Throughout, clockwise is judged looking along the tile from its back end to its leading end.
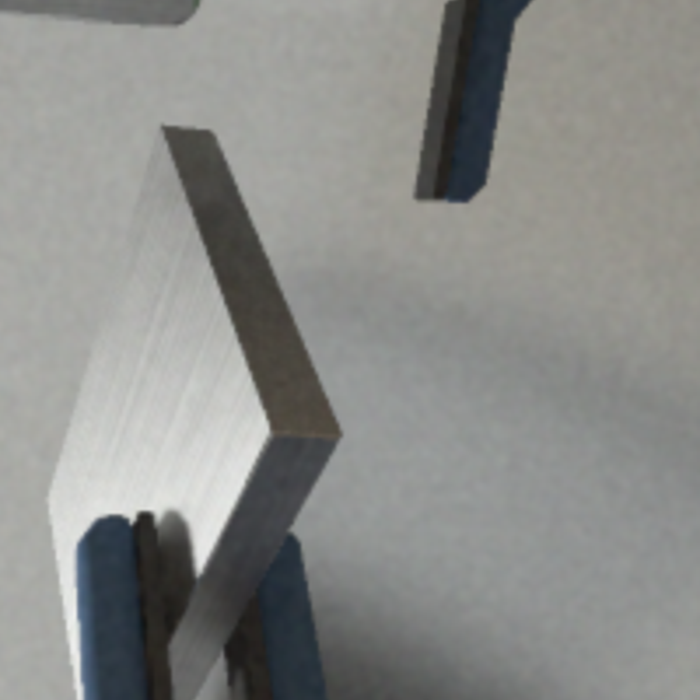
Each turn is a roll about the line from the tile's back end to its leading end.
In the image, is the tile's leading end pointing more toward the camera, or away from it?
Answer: away
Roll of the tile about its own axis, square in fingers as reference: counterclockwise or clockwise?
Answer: clockwise
